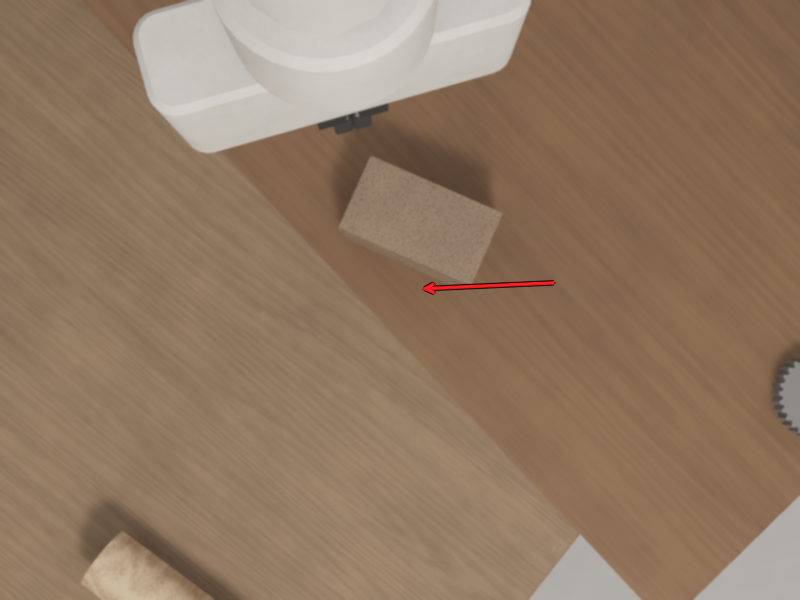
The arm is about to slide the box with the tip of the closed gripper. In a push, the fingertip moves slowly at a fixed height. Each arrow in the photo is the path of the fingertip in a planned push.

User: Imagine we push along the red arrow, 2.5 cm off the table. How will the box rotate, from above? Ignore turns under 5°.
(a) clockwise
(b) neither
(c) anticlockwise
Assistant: a
